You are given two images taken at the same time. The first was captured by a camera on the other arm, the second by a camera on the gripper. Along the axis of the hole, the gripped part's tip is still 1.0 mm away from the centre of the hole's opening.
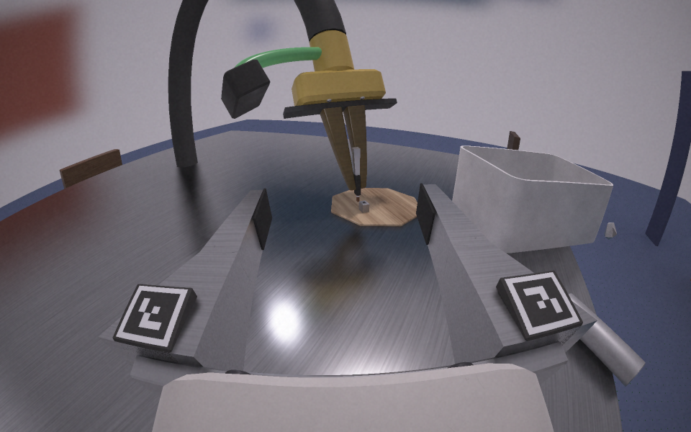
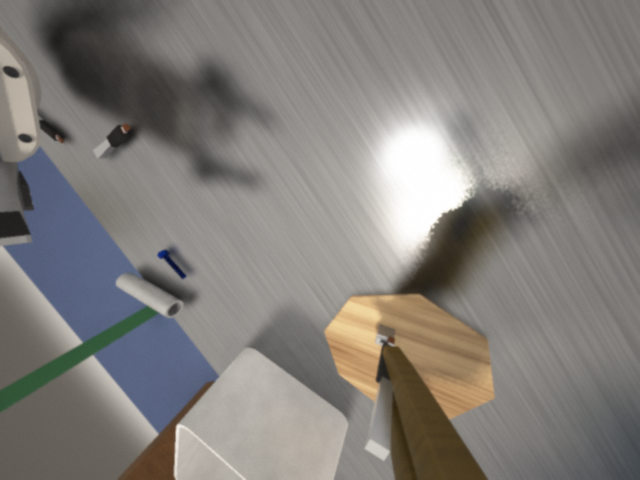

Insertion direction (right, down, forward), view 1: [-0.02, 0.90, 0.44]
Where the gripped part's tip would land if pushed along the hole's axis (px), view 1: (357, 202)
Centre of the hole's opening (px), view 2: (384, 342)
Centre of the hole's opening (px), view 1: (364, 202)
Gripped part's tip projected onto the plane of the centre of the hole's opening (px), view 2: (391, 337)
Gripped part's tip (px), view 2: (391, 338)
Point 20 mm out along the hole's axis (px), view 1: (365, 183)
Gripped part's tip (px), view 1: (357, 201)
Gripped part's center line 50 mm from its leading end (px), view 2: (379, 434)
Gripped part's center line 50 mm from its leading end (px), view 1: (356, 152)

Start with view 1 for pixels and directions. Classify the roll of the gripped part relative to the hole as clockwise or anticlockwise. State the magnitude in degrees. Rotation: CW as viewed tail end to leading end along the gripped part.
Hard to tell from this view: probably between 37 degrees clockwise and 4 degrees anticlockwise. A closer look or another angle would help.
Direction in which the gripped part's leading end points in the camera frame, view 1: [0.05, 0.89, 0.46]
